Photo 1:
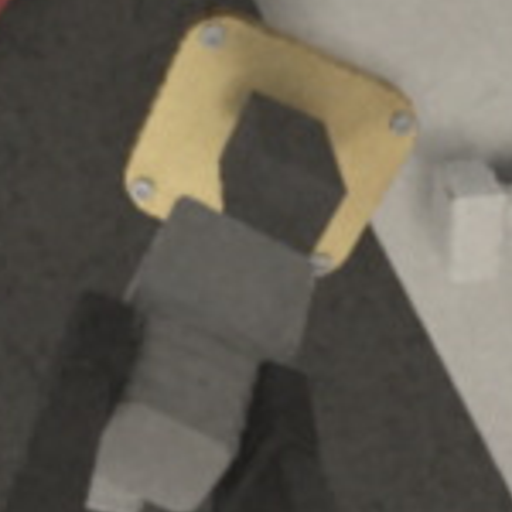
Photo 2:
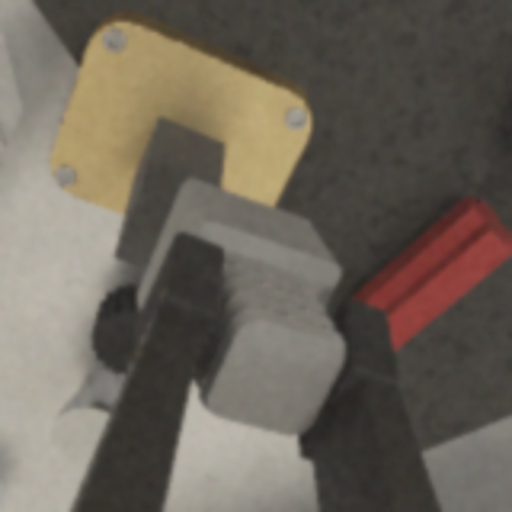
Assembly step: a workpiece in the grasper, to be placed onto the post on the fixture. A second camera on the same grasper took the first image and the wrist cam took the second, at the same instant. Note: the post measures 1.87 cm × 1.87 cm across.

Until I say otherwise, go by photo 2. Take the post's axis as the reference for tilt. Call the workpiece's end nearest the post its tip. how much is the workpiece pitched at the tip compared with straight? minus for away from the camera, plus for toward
-9°
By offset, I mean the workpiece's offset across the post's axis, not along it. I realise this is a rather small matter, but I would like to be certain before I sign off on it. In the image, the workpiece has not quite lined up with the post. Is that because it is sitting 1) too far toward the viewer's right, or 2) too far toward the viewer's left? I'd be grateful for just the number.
1
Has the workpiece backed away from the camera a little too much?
No
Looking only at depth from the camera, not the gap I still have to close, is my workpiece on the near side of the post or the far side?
It's on the near side.
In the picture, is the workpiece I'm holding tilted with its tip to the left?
Yes
